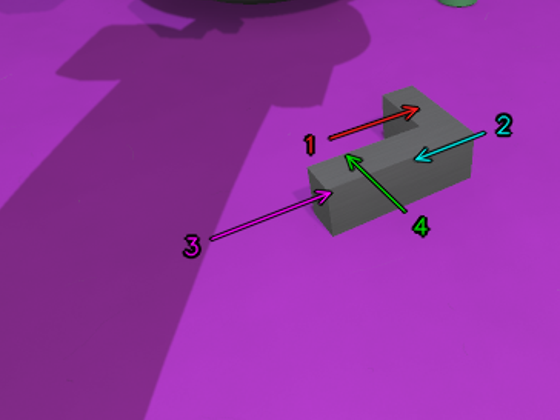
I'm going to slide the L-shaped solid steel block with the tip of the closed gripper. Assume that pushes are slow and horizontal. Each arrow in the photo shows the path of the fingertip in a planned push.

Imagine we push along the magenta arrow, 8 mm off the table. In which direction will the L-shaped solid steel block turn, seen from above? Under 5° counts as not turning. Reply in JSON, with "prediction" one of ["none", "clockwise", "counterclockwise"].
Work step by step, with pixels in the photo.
The push goes from (211, 239) to (329, 192).
In the photo, it goes mostly right.
The center of mass is at (402, 157). Projected to the push's height, it's at (402, 165).
The push's line passes through the center of mass.
Pushing right, through the center of mass, slides it with almost no turn.
Answer: {"prediction": "none"}
